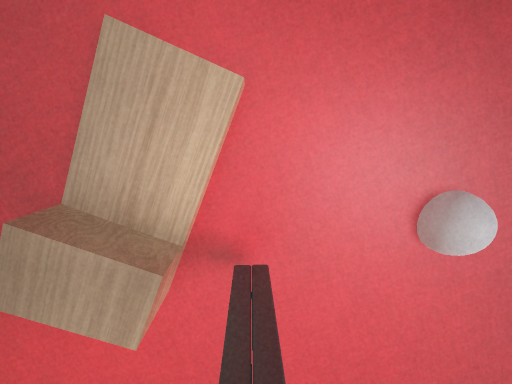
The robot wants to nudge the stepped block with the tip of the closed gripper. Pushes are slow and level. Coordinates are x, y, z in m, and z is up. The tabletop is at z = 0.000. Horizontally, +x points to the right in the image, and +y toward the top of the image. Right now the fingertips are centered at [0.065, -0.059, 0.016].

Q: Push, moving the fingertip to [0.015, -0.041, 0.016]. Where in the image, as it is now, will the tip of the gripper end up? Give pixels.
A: [145, 242]

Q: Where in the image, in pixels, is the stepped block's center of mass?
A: [126, 212]

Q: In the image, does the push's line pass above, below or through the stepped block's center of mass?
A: Below it

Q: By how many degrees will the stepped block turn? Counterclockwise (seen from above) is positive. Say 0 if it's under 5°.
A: -13

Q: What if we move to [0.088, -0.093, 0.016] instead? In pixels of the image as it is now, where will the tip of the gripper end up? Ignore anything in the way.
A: [295, 330]

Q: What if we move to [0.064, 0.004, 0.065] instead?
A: [249, 144]

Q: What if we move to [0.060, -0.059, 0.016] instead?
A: [242, 275]
